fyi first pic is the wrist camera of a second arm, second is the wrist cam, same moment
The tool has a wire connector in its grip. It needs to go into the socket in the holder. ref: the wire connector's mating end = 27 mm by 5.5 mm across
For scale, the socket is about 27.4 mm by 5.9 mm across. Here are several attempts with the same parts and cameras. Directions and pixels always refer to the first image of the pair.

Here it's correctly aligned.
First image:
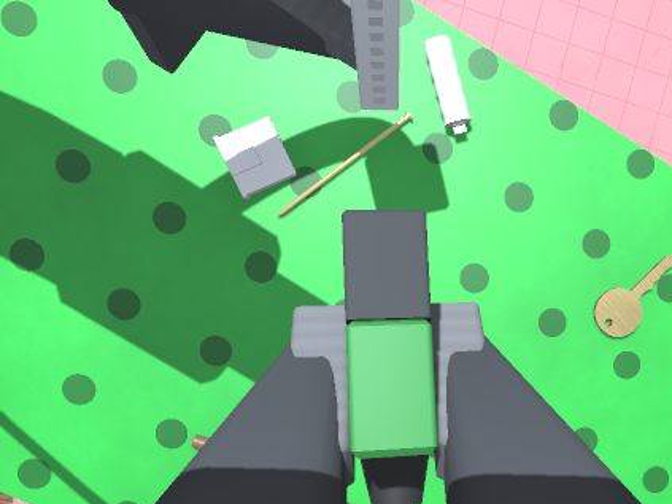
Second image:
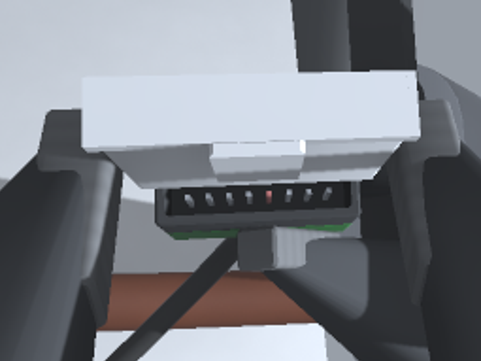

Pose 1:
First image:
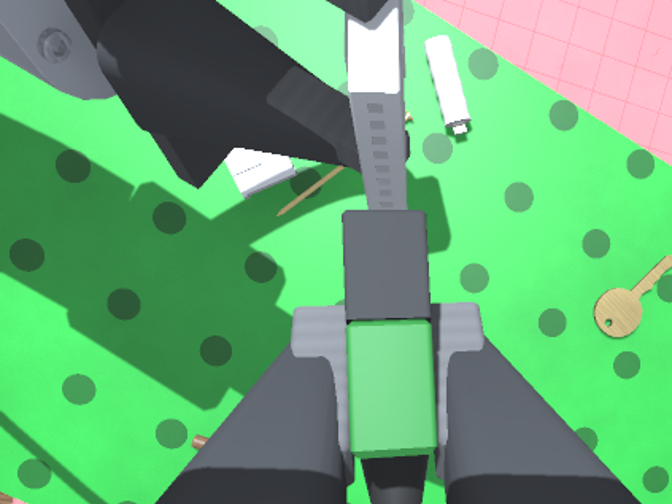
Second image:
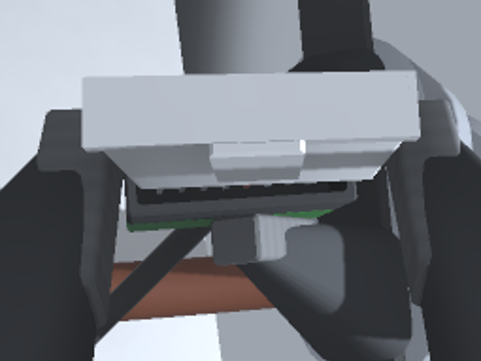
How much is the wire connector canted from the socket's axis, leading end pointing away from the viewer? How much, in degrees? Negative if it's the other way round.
-9

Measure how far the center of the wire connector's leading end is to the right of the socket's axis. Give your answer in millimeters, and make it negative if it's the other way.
0

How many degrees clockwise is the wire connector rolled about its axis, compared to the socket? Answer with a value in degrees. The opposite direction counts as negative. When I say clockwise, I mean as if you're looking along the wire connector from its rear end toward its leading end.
2

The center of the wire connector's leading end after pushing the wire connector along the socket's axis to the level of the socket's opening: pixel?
(385, 251)

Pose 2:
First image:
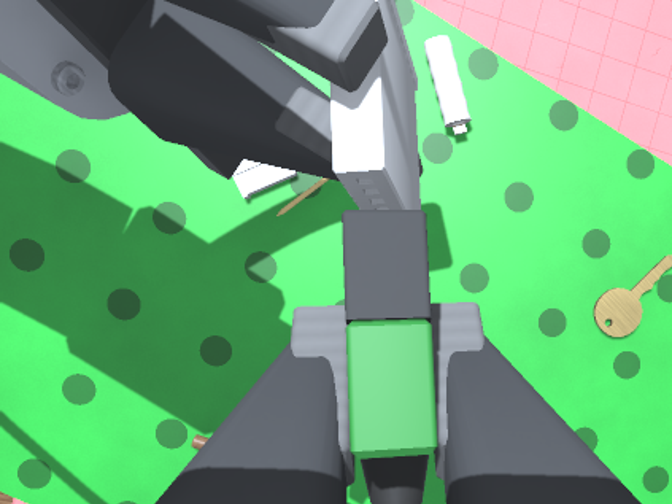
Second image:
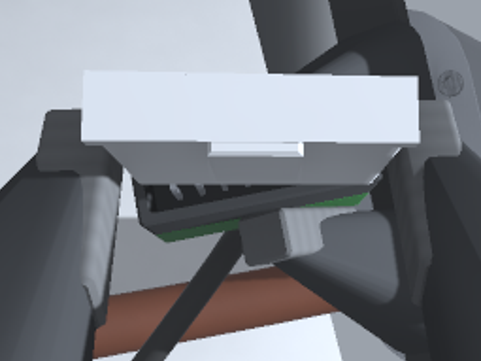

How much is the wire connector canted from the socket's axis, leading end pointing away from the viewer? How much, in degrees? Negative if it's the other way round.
0

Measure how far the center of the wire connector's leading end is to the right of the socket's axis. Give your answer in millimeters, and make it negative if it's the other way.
0

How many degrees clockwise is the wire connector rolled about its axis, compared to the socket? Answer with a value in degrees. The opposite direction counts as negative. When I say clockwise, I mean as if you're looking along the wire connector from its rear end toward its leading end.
11

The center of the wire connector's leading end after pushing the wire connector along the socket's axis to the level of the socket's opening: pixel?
(386, 251)

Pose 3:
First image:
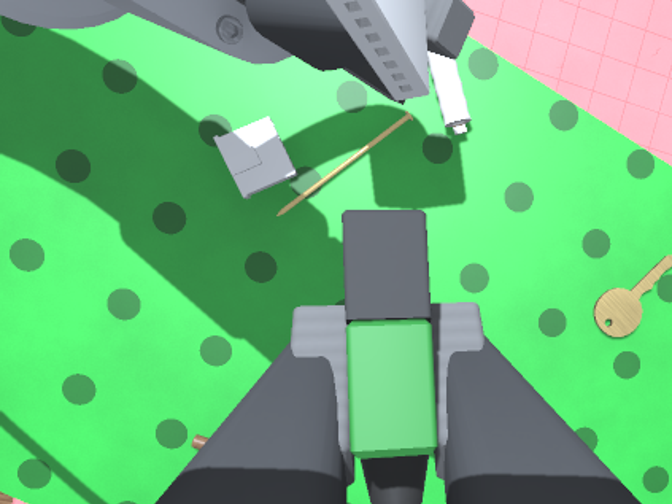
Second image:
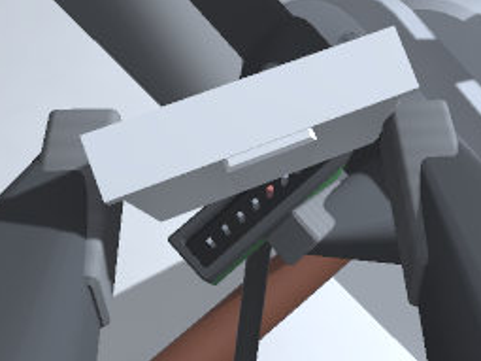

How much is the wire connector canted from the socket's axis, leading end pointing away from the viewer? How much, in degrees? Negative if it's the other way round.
-2

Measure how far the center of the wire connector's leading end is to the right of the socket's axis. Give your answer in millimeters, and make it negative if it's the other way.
0

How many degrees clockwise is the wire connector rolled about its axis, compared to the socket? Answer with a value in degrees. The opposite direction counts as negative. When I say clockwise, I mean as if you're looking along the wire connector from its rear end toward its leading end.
21

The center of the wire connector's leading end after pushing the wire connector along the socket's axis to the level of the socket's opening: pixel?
(386, 251)

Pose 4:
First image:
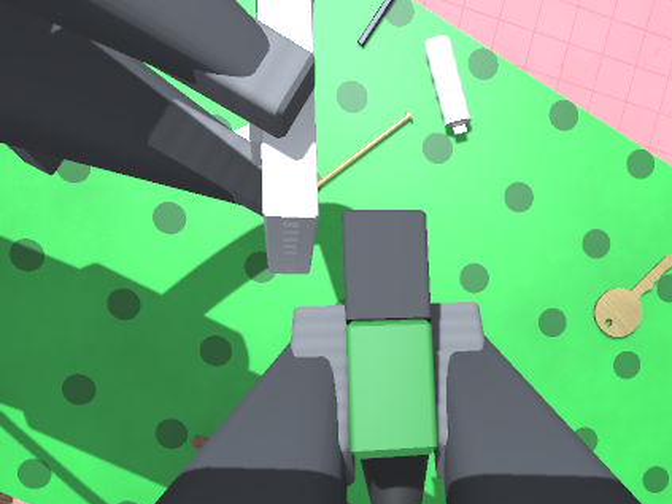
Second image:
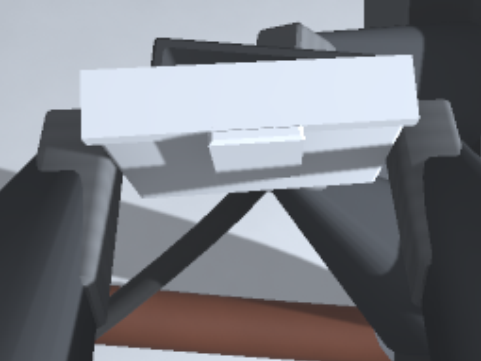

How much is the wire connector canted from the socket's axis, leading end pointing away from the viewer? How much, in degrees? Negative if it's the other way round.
2

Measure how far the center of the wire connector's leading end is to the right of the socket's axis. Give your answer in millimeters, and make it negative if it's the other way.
-11

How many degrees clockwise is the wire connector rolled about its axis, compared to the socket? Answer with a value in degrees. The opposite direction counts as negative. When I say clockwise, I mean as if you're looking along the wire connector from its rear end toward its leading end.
-9

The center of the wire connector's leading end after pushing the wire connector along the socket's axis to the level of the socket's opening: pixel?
(290, 255)

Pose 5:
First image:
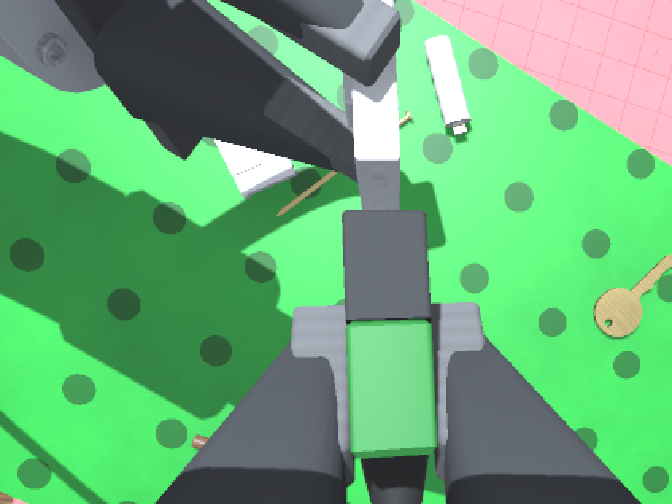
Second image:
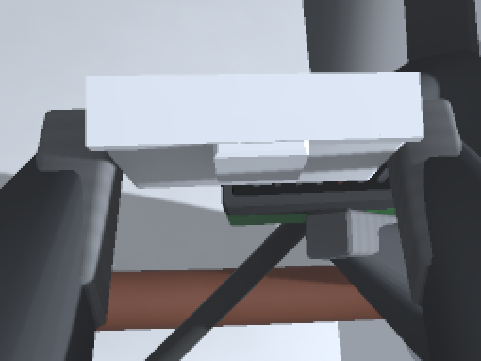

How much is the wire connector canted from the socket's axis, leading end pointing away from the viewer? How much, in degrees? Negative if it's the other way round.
2

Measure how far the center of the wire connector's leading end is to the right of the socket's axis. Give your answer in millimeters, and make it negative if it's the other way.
0

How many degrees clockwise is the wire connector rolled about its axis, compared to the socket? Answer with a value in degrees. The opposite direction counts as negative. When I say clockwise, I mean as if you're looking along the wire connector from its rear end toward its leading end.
0

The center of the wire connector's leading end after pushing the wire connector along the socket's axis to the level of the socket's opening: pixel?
(383, 274)
